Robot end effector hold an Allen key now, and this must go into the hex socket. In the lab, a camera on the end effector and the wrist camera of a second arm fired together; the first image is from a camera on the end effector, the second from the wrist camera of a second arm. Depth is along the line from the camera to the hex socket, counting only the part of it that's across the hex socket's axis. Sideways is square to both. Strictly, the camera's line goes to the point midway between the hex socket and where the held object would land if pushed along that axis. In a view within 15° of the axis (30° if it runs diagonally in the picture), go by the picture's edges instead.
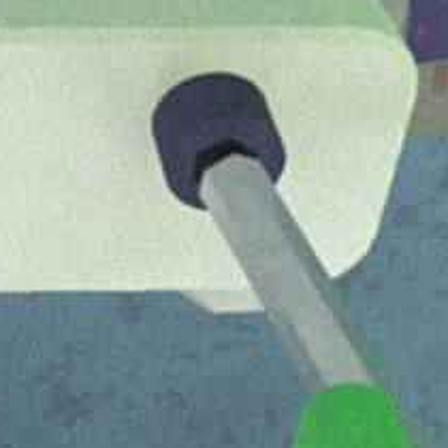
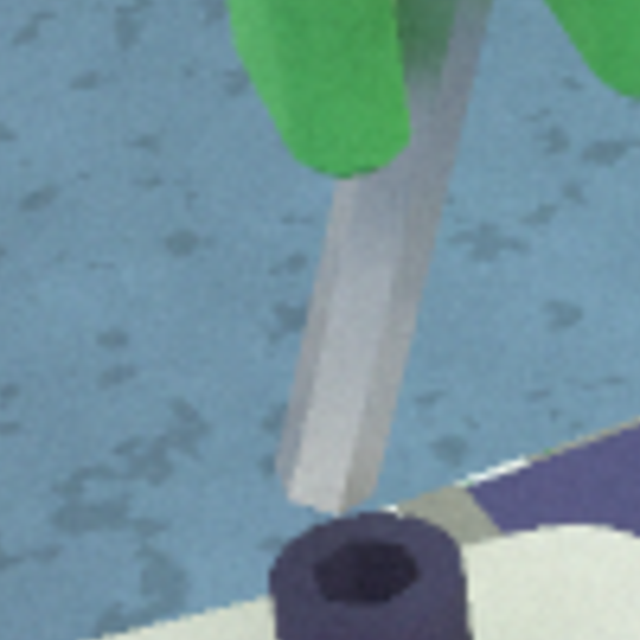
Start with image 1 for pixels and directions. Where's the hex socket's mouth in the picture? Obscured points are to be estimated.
x=225, y=166

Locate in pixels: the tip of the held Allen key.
x=227, y=174

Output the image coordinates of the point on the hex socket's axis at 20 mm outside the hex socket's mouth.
x=269, y=298

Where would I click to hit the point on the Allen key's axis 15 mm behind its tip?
x=294, y=287

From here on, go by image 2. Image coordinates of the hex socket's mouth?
x=366, y=572

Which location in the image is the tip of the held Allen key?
x=323, y=484

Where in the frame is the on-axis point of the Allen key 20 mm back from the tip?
x=376, y=253

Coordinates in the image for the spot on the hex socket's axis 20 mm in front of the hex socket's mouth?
x=335, y=330

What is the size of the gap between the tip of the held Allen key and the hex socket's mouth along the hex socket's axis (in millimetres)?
5.5

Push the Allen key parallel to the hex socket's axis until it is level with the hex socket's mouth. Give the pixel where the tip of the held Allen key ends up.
x=332, y=548

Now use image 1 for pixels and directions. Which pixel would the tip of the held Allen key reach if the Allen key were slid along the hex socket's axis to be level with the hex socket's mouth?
x=216, y=141

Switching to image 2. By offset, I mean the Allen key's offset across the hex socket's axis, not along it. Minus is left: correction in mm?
2.1 mm

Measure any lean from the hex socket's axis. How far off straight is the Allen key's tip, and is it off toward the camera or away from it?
6°, away from the camera

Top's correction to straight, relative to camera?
6° away from the camera.

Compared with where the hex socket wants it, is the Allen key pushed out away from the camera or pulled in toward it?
Pushed out

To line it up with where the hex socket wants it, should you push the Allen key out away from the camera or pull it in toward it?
Pull in

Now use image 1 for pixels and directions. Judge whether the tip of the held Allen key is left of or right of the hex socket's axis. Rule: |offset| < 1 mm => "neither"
neither

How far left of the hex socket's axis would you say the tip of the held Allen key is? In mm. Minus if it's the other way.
0.1
